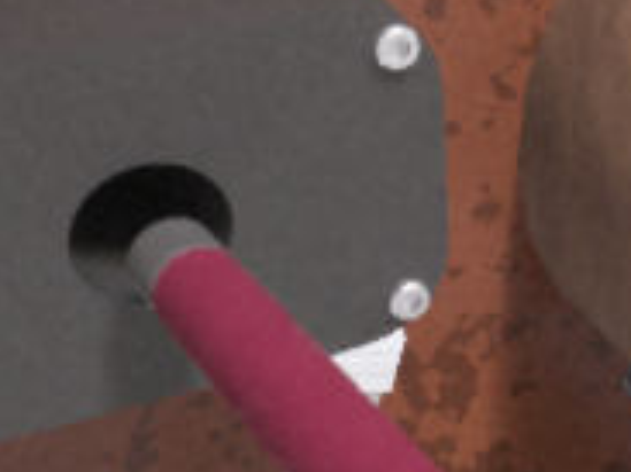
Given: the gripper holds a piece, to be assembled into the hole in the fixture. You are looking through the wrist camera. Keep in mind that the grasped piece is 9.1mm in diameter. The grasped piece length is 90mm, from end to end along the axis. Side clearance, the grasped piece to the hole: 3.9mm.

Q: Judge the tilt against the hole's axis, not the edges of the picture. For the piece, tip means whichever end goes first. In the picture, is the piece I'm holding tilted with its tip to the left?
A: Yes
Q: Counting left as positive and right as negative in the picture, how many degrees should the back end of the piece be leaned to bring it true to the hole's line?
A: 8°
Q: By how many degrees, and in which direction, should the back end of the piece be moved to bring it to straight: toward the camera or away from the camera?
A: 2°, away from the camera
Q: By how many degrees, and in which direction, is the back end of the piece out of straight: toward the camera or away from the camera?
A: 2°, toward the camera
